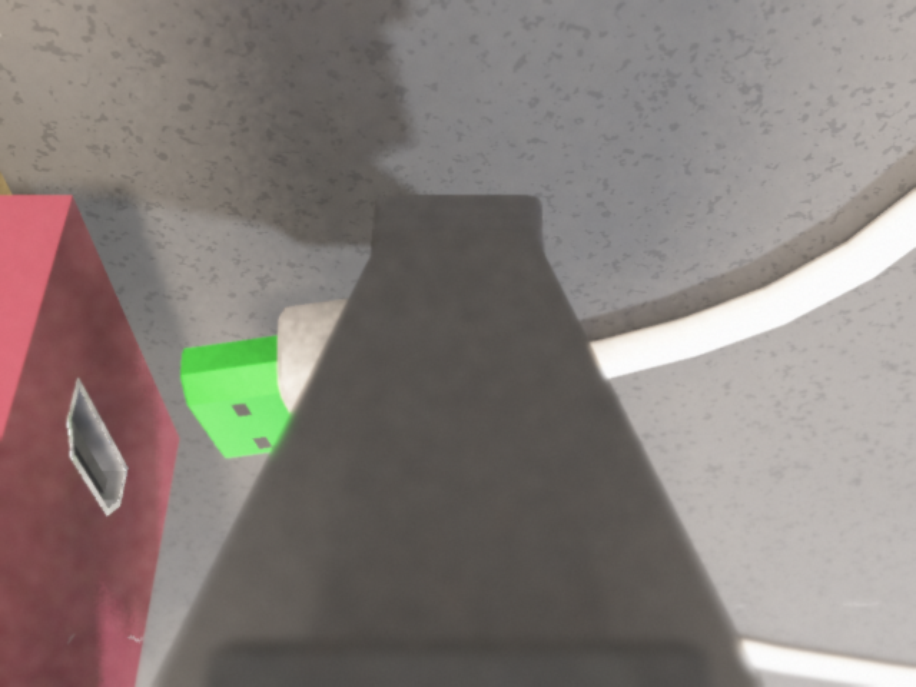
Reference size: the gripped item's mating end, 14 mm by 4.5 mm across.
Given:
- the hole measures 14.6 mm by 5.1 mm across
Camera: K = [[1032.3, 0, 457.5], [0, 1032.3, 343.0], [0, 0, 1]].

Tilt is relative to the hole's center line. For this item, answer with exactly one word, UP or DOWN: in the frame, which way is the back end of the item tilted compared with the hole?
UP
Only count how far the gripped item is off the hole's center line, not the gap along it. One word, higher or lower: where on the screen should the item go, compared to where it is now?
lower
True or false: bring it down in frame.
True
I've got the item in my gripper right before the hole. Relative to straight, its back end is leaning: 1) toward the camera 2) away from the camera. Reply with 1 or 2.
1
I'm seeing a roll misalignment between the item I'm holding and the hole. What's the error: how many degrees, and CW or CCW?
2° CCW
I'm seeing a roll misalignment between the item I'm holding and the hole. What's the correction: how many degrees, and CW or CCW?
2° CW
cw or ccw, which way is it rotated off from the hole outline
ccw
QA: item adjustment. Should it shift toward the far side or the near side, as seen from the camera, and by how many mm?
Near side, 2.4 mm
